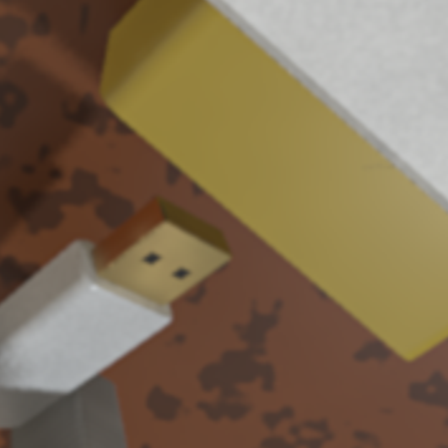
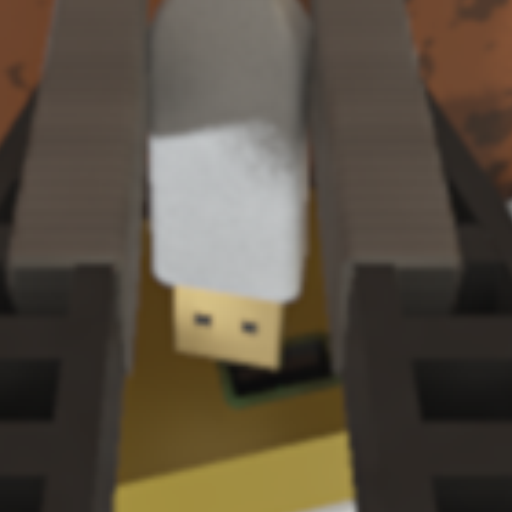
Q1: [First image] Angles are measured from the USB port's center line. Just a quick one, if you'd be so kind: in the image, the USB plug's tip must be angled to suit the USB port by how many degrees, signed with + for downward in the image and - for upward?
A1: -3°
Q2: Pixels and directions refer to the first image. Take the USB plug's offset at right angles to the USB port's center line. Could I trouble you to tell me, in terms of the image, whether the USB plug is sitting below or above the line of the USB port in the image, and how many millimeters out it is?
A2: Below, 5.7 mm
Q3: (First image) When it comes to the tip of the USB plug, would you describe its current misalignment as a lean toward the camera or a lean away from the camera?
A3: Toward
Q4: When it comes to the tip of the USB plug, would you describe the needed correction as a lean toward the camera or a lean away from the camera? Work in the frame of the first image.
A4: Away
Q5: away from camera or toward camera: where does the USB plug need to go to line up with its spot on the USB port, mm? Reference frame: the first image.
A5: toward camera, 2.3 mm
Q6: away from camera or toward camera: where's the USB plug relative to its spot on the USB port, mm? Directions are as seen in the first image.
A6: away from camera, 2.3 mm
